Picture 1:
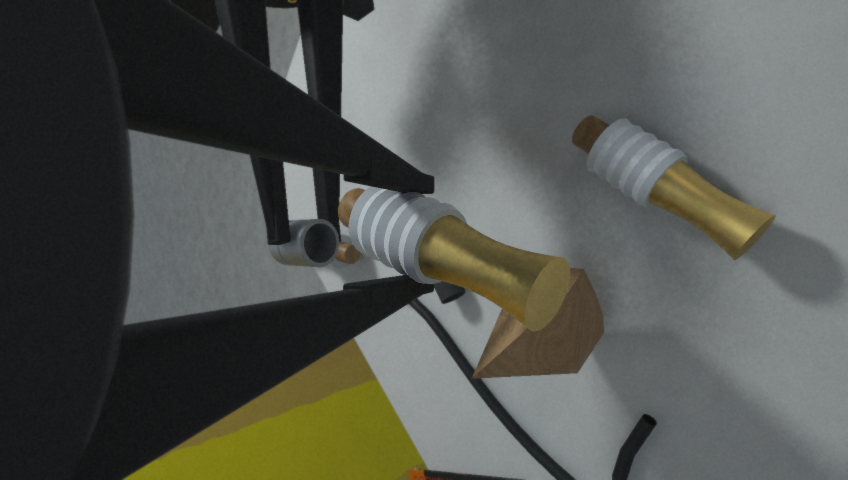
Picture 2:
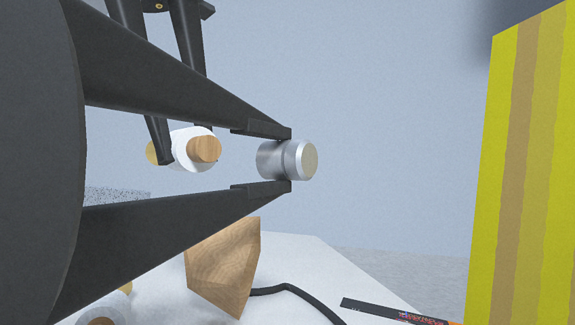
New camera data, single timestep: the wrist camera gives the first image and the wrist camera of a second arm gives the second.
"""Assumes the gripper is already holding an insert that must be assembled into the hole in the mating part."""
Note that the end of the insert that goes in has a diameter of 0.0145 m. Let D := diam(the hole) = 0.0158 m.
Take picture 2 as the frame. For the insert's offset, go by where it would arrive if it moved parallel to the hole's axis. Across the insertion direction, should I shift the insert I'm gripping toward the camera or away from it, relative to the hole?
I should shift it away from the camera.
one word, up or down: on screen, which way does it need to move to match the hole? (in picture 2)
down
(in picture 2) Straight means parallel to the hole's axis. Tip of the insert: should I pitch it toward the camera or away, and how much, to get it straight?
Away, 18°
